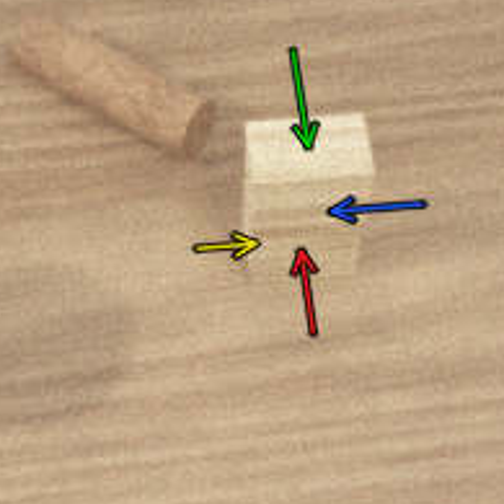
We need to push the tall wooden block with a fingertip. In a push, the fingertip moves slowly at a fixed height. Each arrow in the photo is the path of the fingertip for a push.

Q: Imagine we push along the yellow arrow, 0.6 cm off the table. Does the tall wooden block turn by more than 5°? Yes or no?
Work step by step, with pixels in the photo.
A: The push goes from (196, 248) to (255, 243).
In the photo, it goes mostly right.
The center of mass is at (303, 202). Projected to the push's height, it's at (299, 242).
The push's line passes through the center of mass.
Pushing right, through the center of mass, slides it with almost no turn.
Answer: No
